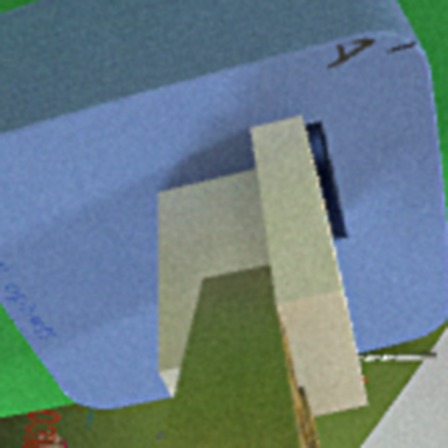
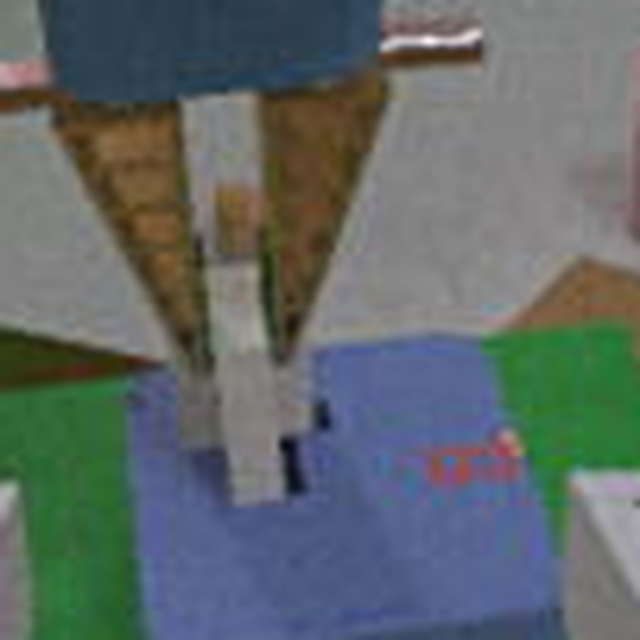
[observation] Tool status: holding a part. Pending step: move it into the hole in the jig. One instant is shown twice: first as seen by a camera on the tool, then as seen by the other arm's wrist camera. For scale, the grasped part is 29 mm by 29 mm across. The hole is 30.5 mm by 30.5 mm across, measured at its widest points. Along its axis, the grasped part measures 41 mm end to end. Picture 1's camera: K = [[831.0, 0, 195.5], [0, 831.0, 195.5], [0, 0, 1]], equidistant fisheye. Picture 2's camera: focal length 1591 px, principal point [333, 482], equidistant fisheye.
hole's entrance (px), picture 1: [257, 204]
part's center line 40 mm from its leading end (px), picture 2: [234, 310]
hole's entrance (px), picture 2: [268, 450]
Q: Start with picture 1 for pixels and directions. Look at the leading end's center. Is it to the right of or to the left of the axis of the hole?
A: left
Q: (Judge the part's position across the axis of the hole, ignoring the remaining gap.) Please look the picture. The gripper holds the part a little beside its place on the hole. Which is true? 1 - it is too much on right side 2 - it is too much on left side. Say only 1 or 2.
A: 2
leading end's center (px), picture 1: [241, 195]
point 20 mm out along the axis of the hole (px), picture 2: [263, 378]
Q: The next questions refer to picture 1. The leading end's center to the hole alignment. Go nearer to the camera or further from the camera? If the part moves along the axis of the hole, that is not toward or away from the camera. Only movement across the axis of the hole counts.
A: further
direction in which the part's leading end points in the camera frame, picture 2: [0.06, 0.73, 0.69]
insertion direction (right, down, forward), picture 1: [-0.07, -0.66, 0.74]
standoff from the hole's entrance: 1 mm
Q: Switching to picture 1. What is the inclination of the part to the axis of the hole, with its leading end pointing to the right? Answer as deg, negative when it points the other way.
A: 1.5
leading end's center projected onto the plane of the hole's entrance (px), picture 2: [252, 458]
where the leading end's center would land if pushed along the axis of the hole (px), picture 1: [240, 193]
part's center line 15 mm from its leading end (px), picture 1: [247, 252]
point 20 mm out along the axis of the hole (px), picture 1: [271, 283]
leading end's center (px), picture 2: [252, 456]
